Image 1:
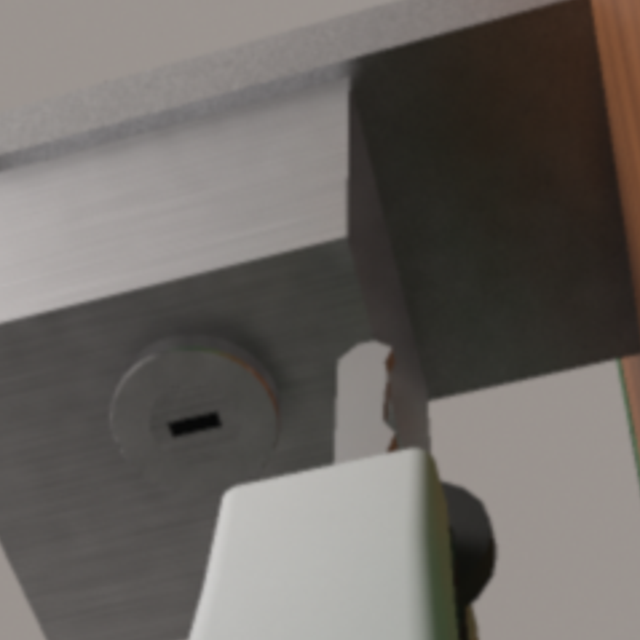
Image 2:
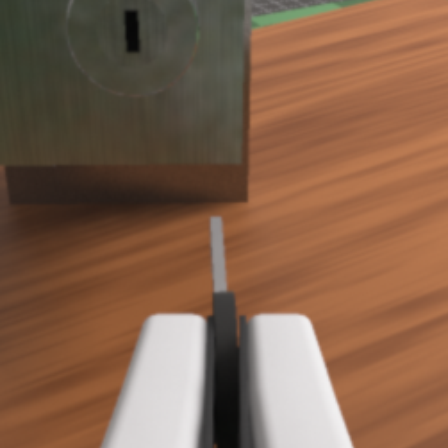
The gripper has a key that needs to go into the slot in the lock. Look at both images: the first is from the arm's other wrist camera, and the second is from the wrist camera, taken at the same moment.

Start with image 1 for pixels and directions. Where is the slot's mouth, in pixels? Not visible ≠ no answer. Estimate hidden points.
[194, 424]
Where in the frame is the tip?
[368, 349]
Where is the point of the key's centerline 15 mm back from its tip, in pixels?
[367, 409]
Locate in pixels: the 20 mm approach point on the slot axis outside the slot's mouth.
[181, 504]
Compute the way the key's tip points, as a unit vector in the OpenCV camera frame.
[0.06, -0.59, 0.80]
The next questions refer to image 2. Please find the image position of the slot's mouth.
[132, 31]
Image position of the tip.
[215, 225]
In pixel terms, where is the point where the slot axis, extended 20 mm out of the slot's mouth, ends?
[122, 71]
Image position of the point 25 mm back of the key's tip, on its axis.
[220, 301]
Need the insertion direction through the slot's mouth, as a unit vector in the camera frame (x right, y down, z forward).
[0.05, -0.62, 0.78]
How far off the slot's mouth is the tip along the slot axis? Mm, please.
18.8 mm
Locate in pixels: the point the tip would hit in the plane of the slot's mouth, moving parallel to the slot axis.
[216, 179]
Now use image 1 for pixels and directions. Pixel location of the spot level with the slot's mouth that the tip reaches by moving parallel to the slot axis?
[367, 280]
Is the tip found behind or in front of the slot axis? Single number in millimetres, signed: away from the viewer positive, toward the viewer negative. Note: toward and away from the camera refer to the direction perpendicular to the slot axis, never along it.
-23.7
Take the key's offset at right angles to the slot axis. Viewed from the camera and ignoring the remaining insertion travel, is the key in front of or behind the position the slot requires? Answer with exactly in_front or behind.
in_front
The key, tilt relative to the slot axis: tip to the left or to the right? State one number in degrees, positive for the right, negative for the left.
+1
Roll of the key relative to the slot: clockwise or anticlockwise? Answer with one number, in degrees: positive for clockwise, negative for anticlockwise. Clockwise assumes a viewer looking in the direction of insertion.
0
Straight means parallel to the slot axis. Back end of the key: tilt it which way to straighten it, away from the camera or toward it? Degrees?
Away from the camera, 2°
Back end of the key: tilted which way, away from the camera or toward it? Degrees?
Toward the camera, 2°
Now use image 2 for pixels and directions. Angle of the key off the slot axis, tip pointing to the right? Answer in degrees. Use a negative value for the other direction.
-2
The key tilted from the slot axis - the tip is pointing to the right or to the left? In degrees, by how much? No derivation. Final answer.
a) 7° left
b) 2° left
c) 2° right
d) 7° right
b
